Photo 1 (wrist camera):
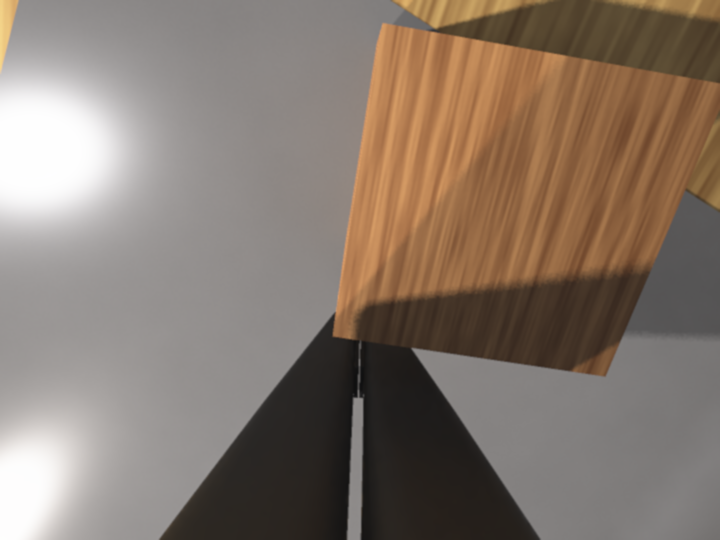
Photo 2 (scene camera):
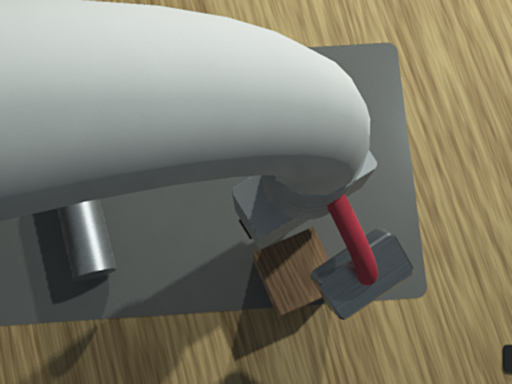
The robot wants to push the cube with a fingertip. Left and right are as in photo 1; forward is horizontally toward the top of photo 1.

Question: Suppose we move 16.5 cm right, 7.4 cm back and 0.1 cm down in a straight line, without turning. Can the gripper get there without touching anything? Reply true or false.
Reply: false
